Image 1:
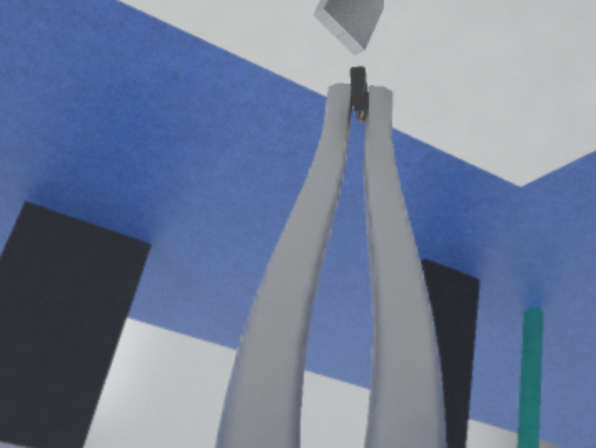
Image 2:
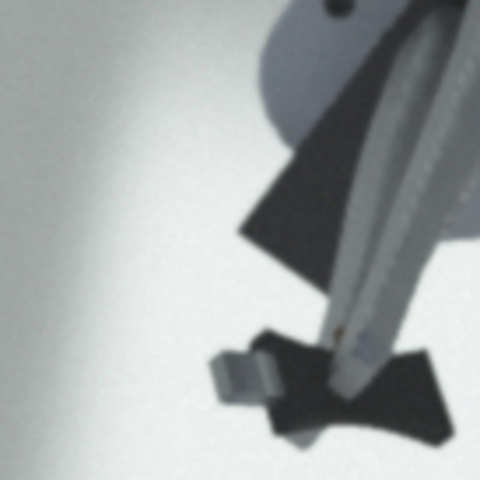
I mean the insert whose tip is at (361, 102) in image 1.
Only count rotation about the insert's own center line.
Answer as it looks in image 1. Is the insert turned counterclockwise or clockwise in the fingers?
counterclockwise
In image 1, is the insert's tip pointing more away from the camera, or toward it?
away
